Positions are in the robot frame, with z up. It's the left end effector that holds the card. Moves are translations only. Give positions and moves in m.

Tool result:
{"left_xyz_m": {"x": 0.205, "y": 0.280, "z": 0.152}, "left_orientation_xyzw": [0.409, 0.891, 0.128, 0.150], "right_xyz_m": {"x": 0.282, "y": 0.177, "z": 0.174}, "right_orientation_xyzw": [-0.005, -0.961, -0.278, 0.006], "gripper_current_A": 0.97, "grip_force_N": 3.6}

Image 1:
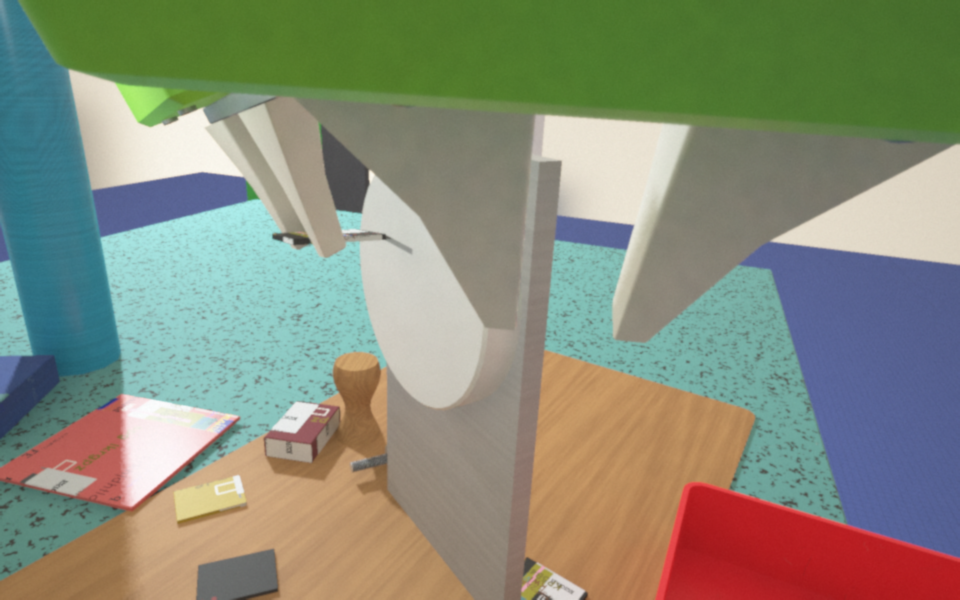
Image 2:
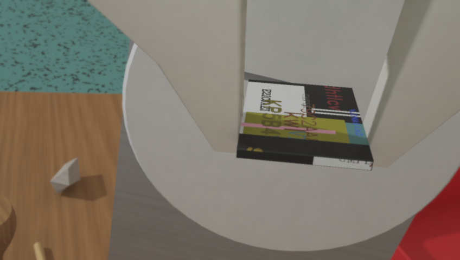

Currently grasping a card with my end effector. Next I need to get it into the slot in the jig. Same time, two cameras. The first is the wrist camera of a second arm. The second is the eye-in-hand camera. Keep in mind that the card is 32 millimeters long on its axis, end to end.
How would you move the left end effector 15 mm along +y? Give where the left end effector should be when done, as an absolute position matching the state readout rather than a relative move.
{"x": 0.205, "y": 0.295, "z": 0.152}
